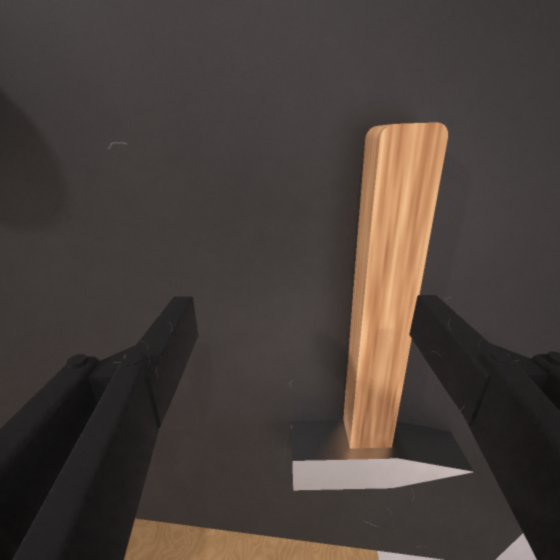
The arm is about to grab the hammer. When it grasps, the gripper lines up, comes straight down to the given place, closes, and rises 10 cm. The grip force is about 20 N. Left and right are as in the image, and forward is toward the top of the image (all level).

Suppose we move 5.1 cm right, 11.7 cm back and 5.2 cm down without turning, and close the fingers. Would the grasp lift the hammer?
Yes

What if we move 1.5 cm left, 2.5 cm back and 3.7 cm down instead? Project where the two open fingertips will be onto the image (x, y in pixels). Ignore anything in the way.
(190, 320) and (350, 319)

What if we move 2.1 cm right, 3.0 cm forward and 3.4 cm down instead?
(251, 224) and (441, 223)
